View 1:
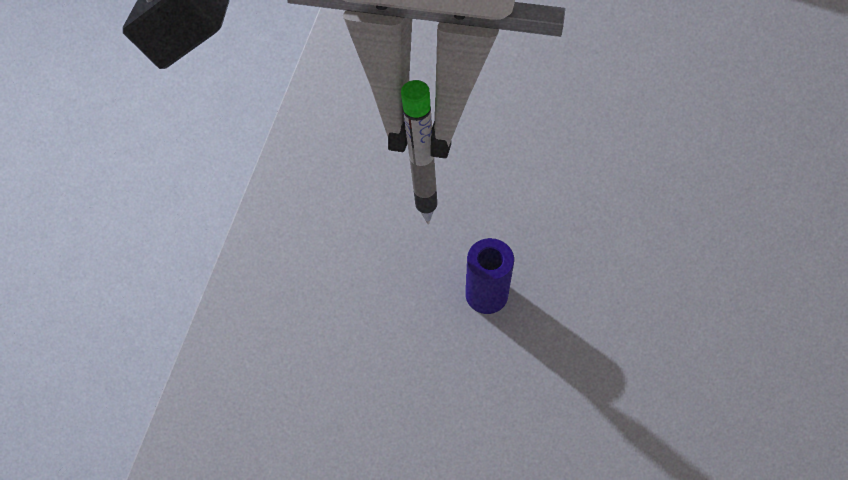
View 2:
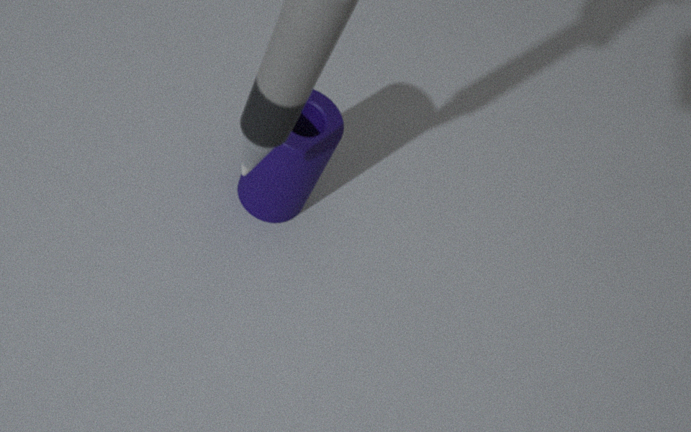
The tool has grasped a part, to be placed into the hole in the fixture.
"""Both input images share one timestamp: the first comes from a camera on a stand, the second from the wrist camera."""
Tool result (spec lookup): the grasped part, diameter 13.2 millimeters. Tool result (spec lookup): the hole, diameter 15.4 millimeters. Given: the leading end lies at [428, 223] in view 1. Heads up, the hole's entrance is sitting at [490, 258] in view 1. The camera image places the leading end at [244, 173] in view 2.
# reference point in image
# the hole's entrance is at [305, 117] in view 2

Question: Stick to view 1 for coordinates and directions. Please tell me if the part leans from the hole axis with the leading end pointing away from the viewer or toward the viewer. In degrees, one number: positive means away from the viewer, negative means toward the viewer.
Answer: 2
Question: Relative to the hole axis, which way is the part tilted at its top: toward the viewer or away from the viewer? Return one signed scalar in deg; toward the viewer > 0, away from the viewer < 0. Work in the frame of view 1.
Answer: 2
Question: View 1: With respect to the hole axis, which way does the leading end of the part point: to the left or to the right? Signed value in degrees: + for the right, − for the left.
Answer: 1
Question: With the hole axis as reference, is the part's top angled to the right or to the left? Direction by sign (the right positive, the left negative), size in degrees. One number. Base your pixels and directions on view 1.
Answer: -1
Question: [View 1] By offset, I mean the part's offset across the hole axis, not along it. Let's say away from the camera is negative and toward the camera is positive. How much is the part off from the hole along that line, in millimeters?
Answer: -16 mm
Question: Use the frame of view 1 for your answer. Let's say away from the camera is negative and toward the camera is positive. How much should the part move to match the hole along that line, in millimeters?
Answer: +16 mm
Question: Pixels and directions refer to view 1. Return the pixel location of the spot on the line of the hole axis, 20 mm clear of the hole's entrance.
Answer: [492, 243]
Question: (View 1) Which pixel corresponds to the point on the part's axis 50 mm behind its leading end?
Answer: [424, 181]
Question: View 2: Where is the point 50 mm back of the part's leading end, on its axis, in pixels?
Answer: [292, 63]
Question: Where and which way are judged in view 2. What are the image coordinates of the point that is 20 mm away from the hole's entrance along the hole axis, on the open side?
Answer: [321, 81]
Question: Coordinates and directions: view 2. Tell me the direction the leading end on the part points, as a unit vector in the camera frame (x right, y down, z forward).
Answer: [-0.36, 0.43, 0.83]
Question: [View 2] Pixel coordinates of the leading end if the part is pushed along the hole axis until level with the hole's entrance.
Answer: [235, 197]
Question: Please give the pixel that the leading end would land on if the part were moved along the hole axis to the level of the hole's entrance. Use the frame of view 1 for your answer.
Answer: [428, 234]
